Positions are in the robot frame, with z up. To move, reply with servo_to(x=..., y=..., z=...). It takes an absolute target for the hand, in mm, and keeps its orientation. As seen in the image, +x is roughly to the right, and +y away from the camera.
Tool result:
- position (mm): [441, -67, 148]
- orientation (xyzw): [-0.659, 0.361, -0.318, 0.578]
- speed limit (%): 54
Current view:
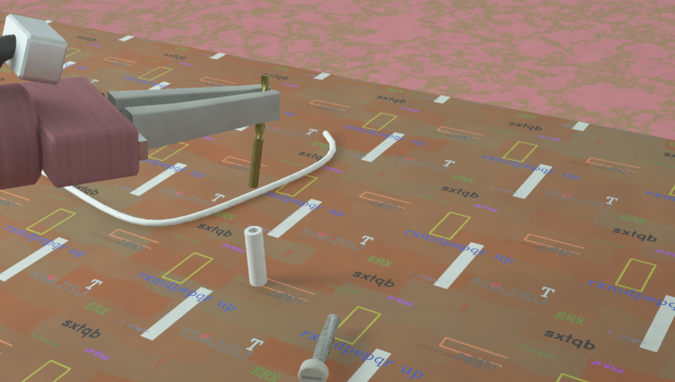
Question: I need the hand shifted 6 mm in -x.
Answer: servo_to(x=435, y=-67, z=148)
